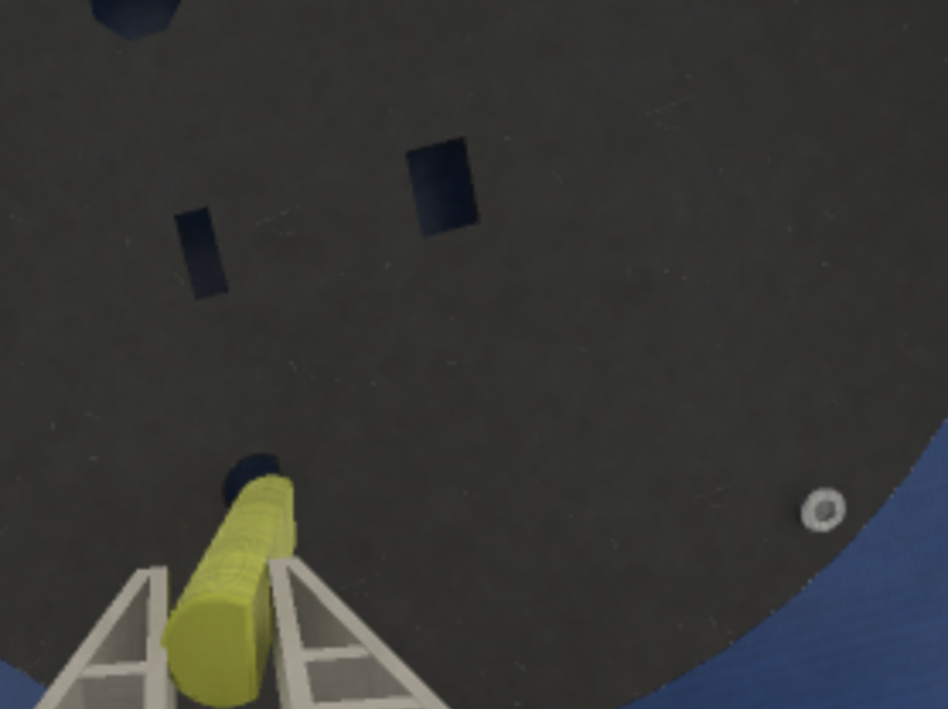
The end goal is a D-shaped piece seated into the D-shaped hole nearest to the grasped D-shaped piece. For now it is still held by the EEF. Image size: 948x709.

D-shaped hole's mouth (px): [261, 492]
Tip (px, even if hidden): [272, 512]
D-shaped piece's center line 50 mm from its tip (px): [229, 626]
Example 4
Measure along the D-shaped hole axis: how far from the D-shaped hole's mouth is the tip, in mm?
Hard to tell when looking along the axis: roughly 4 to 20 mm. A side view would help.
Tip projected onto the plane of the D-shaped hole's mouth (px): [267, 499]
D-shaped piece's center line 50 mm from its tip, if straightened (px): [308, 605]
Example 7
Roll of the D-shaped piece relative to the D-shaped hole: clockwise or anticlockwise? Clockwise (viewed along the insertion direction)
Clockwise
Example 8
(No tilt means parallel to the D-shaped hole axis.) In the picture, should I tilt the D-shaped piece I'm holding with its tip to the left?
Yes
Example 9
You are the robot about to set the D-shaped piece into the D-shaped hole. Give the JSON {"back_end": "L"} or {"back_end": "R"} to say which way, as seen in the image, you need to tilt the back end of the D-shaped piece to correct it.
{"back_end": "R"}
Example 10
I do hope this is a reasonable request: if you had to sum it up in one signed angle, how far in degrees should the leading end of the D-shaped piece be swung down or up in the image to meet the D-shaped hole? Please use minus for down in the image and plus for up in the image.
-2°
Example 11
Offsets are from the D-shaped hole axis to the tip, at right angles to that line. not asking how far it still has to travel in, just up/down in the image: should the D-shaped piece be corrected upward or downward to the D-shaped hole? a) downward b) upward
b
